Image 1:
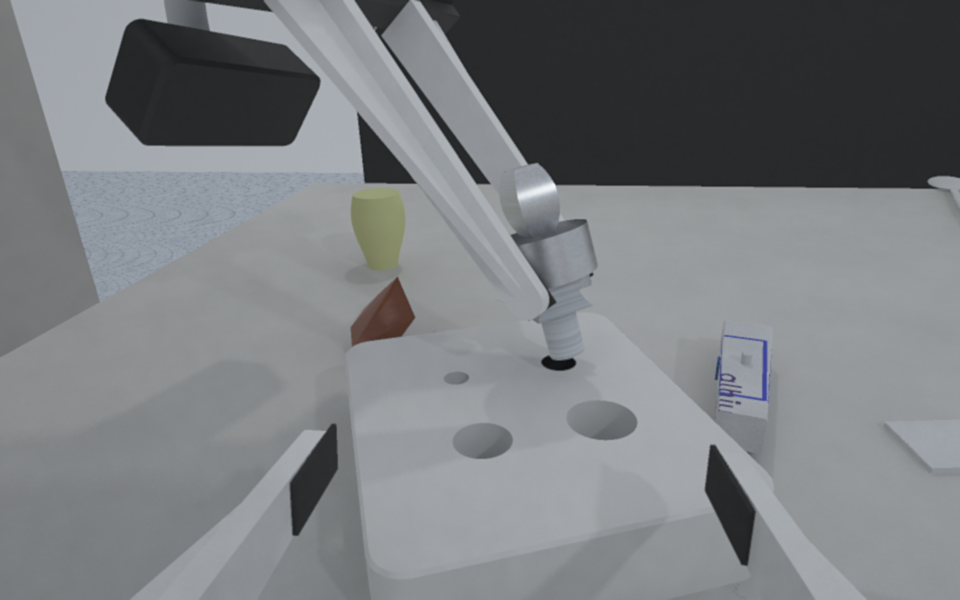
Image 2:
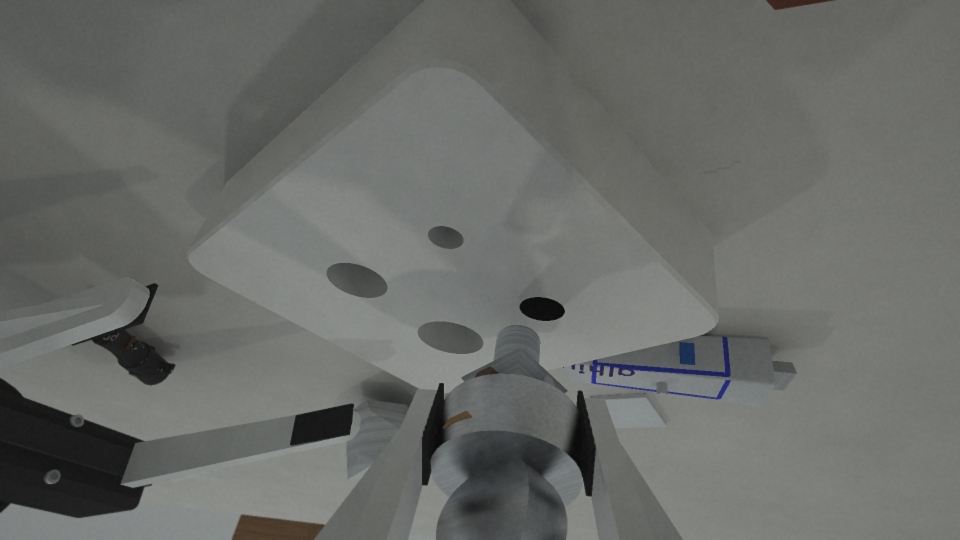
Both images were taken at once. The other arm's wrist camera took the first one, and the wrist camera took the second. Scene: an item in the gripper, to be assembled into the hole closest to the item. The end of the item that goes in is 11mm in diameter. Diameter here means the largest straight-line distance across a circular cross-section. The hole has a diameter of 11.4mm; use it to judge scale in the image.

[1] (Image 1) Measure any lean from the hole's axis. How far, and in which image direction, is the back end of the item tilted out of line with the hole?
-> 15° to the left

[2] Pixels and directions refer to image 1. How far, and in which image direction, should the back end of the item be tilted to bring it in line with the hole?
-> 15° to the right

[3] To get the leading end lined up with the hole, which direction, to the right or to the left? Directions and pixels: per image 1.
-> Left

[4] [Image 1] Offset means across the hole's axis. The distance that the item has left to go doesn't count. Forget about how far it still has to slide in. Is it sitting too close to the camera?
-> Yes

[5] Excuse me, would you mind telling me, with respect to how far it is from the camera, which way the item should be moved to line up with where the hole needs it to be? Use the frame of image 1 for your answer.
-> Farther from the camera

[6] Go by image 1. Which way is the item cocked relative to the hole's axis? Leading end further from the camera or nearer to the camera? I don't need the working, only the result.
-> Nearer
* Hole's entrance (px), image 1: (558, 362)
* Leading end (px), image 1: (567, 353)
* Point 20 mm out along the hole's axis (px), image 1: (559, 305)
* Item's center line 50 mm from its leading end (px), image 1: (526, 195)
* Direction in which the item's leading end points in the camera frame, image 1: [0.27, 0.94, 0.22]
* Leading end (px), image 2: (518, 339)
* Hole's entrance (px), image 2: (541, 309)
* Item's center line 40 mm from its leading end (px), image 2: (504, 485)
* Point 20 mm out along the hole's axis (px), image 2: (533, 383)
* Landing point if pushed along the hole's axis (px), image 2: (521, 316)
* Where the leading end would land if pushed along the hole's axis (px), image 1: (567, 372)
